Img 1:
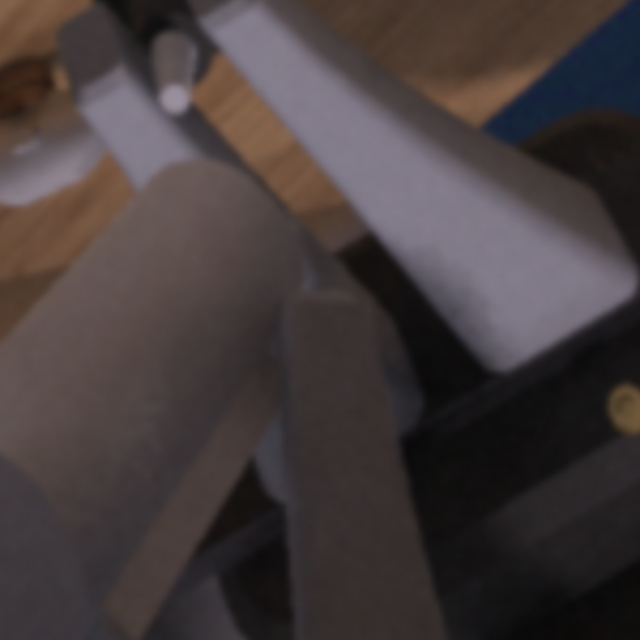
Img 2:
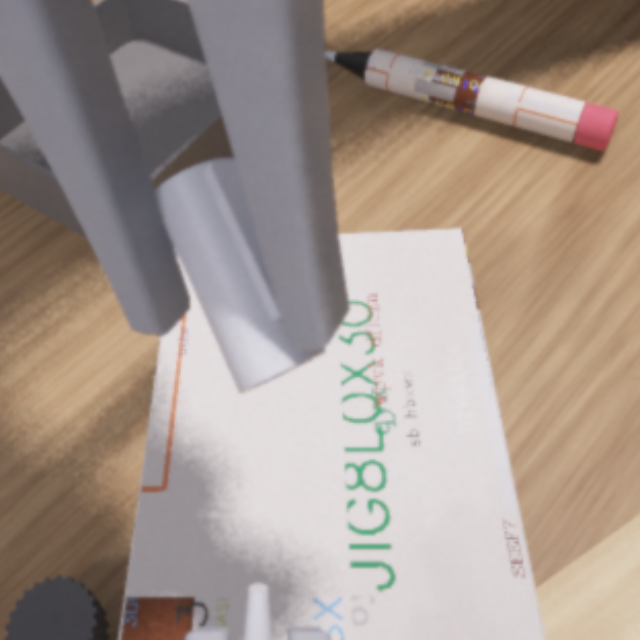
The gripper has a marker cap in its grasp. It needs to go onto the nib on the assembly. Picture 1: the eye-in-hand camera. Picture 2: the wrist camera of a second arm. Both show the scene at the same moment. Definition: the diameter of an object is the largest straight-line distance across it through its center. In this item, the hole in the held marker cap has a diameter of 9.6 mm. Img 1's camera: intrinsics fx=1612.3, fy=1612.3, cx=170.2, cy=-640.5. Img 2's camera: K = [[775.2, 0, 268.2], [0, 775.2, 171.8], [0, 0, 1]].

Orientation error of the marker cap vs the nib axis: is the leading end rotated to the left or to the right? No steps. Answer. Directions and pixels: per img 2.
Right
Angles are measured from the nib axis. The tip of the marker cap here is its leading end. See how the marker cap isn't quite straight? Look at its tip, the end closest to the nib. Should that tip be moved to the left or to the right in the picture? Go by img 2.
Left
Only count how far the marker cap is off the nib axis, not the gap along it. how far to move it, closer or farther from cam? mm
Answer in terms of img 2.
closer, 0.9 mm
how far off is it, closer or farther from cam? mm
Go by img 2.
farther, 0.9 mm
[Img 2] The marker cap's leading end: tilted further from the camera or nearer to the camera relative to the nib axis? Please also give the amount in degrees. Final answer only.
12.3° nearer
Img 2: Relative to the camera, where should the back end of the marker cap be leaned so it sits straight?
Toward the camera
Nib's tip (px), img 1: (175, 99)
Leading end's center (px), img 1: (218, 249)
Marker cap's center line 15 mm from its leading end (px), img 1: (116, 382)
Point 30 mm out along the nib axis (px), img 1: (183, 302)
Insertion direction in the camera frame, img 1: [-0.02, -0.01, 1.00]
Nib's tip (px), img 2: (258, 588)
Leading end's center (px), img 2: (283, 373)
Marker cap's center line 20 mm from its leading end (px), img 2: (223, 243)
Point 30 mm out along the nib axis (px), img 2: (258, 360)
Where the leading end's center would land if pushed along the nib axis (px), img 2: (283, 584)
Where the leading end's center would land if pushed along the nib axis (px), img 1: (203, 70)
